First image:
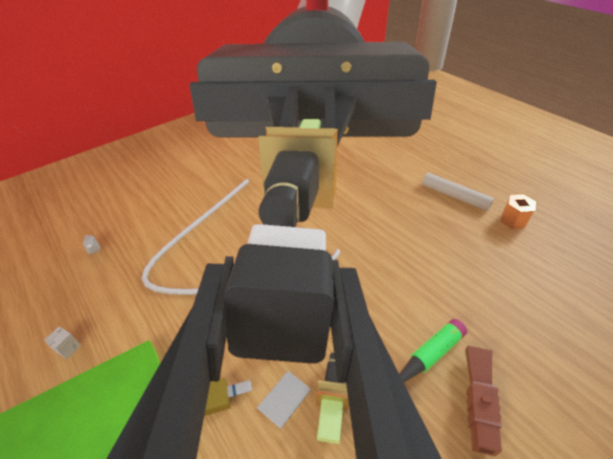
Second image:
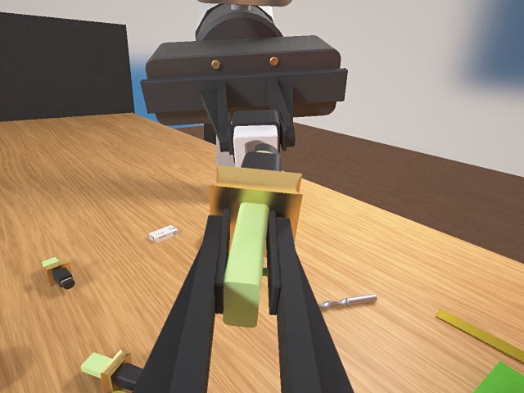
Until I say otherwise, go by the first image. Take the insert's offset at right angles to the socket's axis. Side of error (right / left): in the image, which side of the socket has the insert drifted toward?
Left
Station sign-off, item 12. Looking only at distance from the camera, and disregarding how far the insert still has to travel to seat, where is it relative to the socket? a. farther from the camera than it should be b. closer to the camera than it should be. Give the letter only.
b
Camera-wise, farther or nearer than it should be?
Nearer
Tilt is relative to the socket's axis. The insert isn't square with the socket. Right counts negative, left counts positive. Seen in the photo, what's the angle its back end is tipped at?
-6°
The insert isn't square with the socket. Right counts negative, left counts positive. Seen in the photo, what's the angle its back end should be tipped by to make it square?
6°
